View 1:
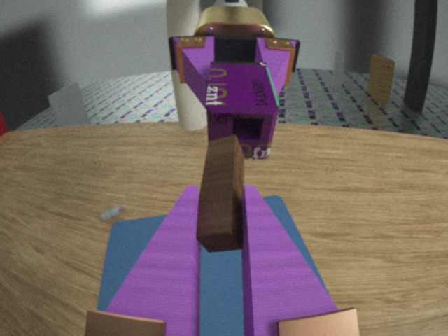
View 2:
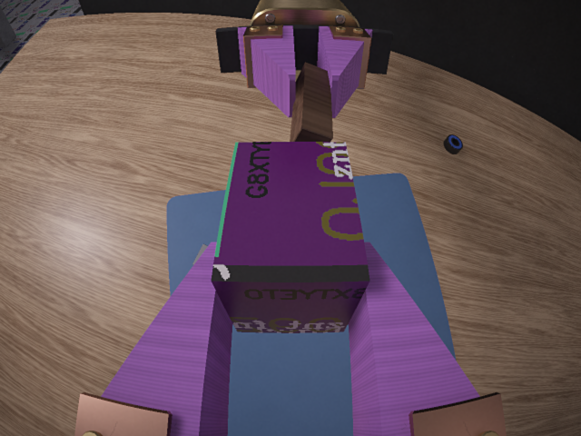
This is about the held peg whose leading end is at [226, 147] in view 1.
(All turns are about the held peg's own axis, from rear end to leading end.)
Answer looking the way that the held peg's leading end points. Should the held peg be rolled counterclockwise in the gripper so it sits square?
no

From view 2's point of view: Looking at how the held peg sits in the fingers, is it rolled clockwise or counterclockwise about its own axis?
clockwise

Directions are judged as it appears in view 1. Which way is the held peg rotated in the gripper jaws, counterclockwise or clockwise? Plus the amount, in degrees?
counterclockwise, 21 deg
